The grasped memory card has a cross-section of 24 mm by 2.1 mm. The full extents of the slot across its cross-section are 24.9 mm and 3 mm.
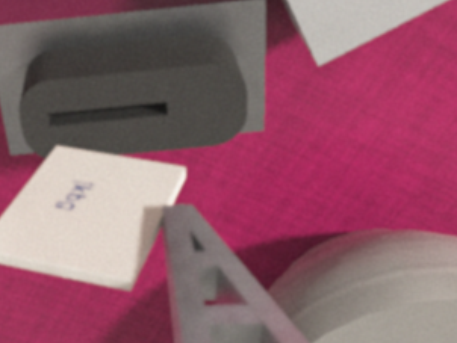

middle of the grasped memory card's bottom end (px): (120, 160)
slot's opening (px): (107, 114)
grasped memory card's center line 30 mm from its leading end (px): (56, 261)
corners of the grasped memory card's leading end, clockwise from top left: (57, 145), (186, 166), (185, 176), (57, 155)
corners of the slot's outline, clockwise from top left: (47, 113), (167, 101), (168, 115), (49, 126)
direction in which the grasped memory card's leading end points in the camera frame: [0.31, -0.55, 0.77]
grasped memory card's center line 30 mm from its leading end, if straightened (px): (125, 264)
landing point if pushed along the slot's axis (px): (117, 98)
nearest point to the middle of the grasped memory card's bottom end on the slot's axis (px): (109, 177)
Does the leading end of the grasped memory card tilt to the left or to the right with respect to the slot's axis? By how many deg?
right, 20°
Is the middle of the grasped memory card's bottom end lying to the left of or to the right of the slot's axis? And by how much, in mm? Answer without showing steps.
right, 2.0 mm
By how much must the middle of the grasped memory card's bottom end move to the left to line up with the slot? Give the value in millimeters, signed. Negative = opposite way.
2.0
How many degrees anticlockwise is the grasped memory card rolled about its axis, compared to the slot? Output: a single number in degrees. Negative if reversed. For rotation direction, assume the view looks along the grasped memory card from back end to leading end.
-5
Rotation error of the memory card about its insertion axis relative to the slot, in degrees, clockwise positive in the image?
+5
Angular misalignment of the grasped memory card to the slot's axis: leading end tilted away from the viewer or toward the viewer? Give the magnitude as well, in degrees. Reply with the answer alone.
toward, 1°
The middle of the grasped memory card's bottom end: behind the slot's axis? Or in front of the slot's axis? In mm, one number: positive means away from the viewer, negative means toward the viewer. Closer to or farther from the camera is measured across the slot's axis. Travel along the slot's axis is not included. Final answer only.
-3.4
